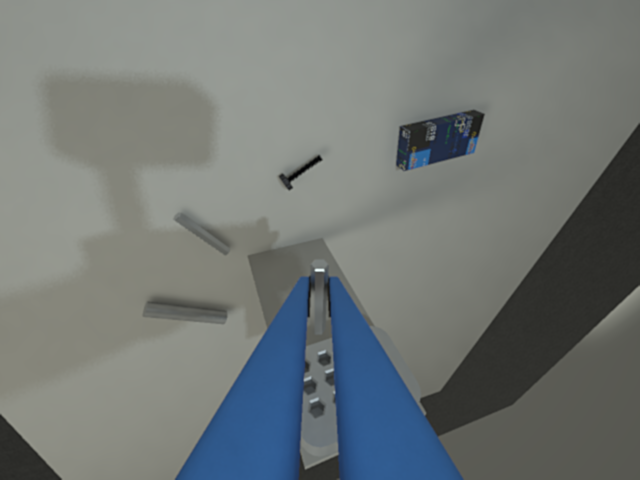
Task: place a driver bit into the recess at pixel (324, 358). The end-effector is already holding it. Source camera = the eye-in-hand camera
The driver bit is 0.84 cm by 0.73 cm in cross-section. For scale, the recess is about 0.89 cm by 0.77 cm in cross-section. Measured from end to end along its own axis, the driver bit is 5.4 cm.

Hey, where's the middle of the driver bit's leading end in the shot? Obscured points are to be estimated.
[318, 328]
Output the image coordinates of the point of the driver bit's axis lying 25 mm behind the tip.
[318, 302]
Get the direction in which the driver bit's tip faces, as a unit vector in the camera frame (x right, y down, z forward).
[-0.02, 0.75, 0.66]
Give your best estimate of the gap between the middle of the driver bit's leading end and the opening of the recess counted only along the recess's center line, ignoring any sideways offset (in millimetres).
27
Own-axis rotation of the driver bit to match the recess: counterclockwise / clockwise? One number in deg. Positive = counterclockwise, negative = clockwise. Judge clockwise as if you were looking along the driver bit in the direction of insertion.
20
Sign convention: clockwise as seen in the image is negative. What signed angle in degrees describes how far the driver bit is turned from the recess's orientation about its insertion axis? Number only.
-20
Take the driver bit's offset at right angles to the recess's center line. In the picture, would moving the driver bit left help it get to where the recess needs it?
No
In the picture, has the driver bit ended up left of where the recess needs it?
Yes
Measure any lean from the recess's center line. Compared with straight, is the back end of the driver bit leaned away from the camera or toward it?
Toward the camera
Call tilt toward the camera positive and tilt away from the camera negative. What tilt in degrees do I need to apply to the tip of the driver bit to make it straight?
+3°
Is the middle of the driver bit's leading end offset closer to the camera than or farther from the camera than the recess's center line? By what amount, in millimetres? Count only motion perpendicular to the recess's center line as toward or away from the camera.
3 mm farther
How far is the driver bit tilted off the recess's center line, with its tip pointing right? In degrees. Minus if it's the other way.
-1
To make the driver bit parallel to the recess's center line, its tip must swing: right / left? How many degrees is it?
1° right
